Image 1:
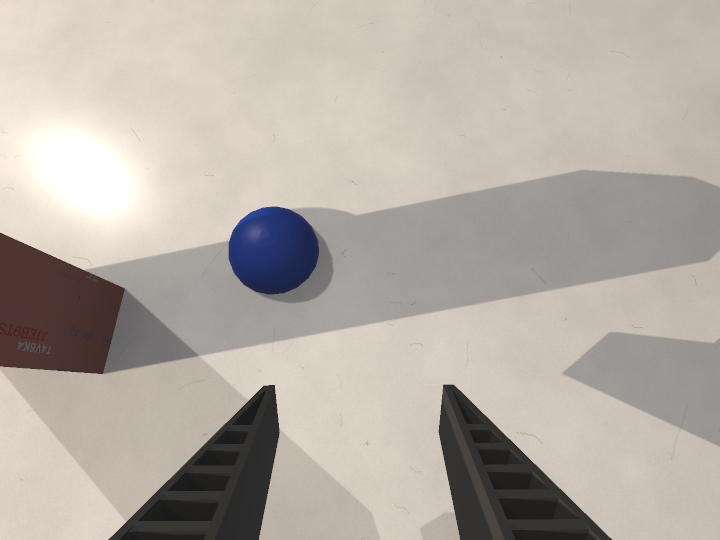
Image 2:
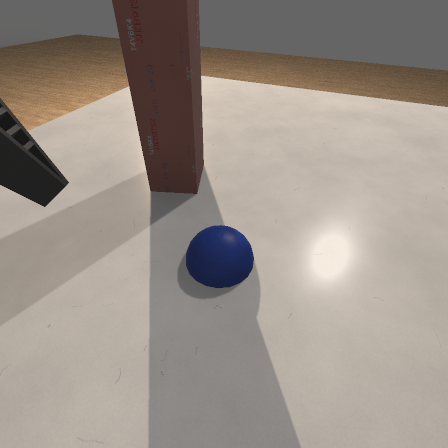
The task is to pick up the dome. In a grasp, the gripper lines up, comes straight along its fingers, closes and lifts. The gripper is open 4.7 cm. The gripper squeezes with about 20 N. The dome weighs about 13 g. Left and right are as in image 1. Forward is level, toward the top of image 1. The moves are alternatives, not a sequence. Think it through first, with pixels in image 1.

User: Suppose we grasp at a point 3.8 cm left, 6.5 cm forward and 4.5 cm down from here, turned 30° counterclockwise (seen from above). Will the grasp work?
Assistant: Open fingertips: (224, 276) and (319, 226)
Their height above the table: 1.7 cm
Way in: clear.
The fingers overlap it by 0.4 cm from their tips.
They meet a corner or a slope.
That's too steep for friction to hold.
Answer: No.

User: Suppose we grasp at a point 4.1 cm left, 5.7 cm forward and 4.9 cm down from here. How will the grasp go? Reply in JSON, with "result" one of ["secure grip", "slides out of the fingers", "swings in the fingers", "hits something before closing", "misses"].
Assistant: Open fingertips: (215, 269) and (320, 269)
Their height above the table: 1.3 cm
Way in: clear.
The fingers overlap it by 0.3 cm from their tips.
They meet a corner or a slope.
That's too steep for friction to hold.
Answer: {"result": "slides out of the fingers"}
